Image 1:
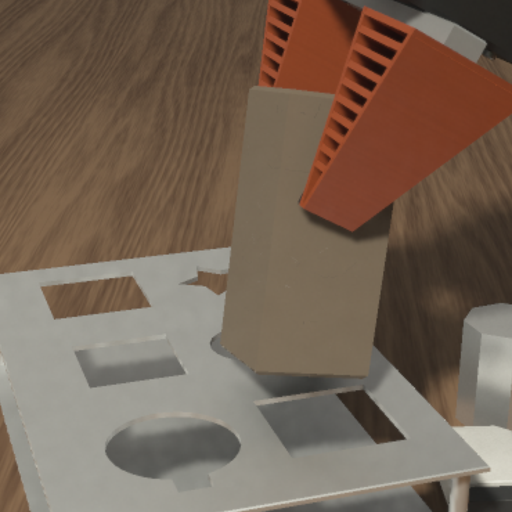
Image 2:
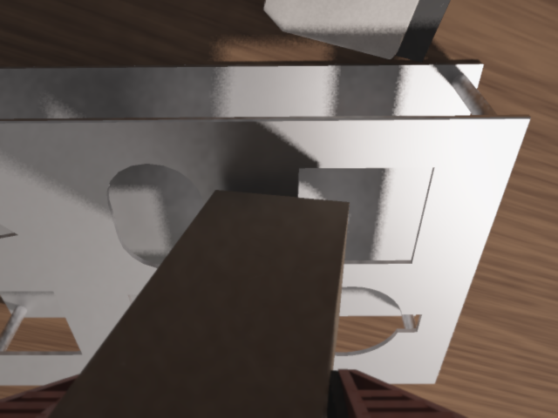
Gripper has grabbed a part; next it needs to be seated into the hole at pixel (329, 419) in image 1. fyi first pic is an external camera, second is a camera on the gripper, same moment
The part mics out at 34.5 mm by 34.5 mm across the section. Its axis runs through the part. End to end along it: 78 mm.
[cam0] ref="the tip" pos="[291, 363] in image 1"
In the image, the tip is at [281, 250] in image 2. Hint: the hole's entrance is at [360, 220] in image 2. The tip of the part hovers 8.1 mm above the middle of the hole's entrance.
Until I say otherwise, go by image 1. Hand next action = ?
Tilt the part's tail end 6.3 degrees left and 13.9 degrees to the near side, pivoting on its tip. Move the part 11 mm right and 19 mm to the near side. Then slide it straight in.

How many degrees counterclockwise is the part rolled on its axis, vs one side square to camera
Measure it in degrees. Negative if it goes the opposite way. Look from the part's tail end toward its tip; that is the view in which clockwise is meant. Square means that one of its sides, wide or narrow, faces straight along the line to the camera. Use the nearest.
21.7
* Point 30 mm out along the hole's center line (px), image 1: [332, 323]
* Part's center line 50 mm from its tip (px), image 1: [313, 194]
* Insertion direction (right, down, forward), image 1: [0.01, 0.88, 0.48]
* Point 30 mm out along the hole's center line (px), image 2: [377, 303]
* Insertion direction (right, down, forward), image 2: [0.00, -0.62, 0.78]
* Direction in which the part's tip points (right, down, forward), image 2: [0.19, -0.45, 0.87]
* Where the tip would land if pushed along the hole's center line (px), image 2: [281, 231]
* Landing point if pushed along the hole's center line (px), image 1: [291, 387]
